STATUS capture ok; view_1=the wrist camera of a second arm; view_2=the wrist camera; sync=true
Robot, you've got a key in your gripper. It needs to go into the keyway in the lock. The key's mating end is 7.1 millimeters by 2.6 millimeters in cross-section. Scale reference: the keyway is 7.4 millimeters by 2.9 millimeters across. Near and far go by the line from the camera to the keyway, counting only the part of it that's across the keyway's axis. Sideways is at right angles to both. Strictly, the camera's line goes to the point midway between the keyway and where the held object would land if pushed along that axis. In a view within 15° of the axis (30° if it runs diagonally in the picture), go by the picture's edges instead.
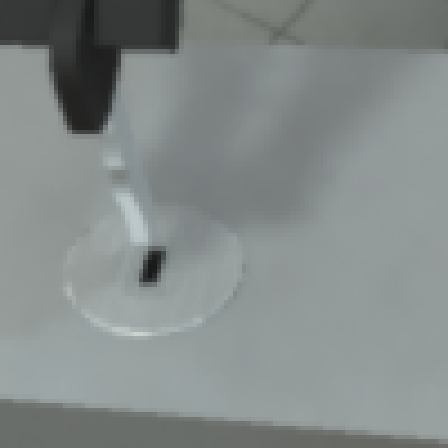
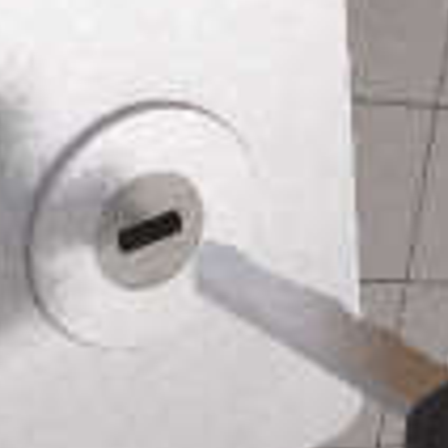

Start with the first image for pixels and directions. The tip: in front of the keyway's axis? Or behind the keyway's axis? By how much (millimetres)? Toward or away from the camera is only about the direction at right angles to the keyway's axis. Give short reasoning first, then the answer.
The first image: tip at x=146, y=241, keyway at x=152, y=266
The second image: tip at x=199, y=253, keyway at x=149, y=231
Let g be the gap along the axis, d the offset away from the first image's camera, and s the offset to the right in the first image
s ≈ -0.5 mm
In the first image it looks 3.6 mm out along the axis: 0.7 g + 0.72 d = 3.6
In the second image it looks 5.2 mm out along the axis: 0.66 g - 0.31 d - 0.69 s = 5.2
Solving: g = 6.7 mm, d = -1.5 mm
Answer: in front, 1.5 mm
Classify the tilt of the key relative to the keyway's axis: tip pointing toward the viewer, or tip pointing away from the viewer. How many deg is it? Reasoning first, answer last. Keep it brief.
If it were straight, the key would be seen about 45° from end-on
It's seen about 38° from end-on
Its tail end leans 45 - 38 = 7° toward the viewer, so its tip points away from the viewer
Answer: away, 7°
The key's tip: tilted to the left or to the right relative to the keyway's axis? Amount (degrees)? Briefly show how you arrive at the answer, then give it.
Tip at x=146, y=241
30 mm back along its center line: x=104, y=106
If it were straight, that would be at x=129, y=80
The difference has a component of 27.6 px to the left
At about 7.51 px/mm, that's 27.6 / 7.51 = 3.7 mm
Its tail end leans asin(3.7 / 30) = 7° that way, so its tip points to the right
Answer: right, 7°
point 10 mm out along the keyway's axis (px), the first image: x=147, y=217
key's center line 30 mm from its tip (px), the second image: x=426, y=387
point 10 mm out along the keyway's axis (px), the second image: x=206, y=271
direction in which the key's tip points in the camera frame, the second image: [-0.77, -0.46, 0.45]
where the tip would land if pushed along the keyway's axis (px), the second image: x=162, y=227
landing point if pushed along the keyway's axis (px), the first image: x=149, y=273
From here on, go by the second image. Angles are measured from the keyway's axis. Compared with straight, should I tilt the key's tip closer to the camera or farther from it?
Farther from the camera.
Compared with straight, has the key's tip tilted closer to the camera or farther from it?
Closer to the camera.
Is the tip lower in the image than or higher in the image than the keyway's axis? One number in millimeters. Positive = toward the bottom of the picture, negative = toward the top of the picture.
-1.0
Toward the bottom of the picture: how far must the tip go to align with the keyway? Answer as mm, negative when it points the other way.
1.0
